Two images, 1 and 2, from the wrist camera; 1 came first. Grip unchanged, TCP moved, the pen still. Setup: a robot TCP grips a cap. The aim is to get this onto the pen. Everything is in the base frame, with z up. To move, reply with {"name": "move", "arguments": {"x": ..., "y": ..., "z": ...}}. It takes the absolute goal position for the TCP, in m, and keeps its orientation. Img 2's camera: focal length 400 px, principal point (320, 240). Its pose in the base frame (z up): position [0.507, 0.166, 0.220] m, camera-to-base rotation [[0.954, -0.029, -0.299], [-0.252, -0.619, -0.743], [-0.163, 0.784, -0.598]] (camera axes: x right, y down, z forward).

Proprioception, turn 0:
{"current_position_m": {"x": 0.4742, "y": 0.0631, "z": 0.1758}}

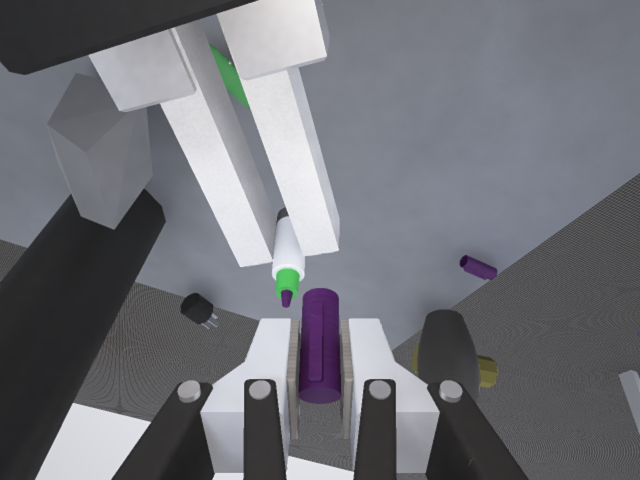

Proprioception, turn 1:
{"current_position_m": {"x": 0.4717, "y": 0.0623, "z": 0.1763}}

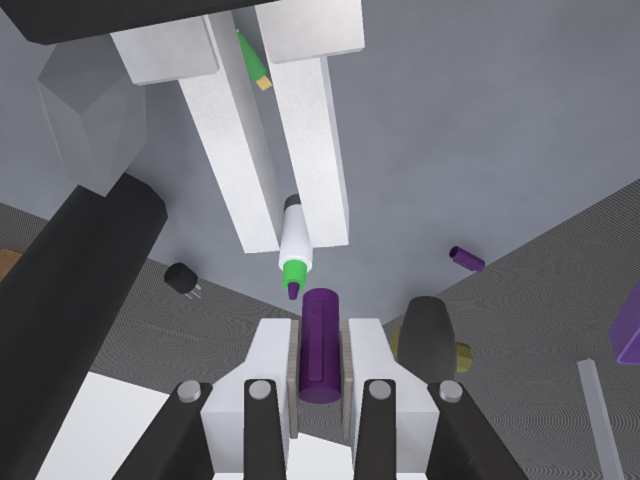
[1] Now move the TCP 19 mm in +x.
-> {"name": "move", "arguments": {"x": 0.4907, "y": 0.0623, "z": 0.1763}}
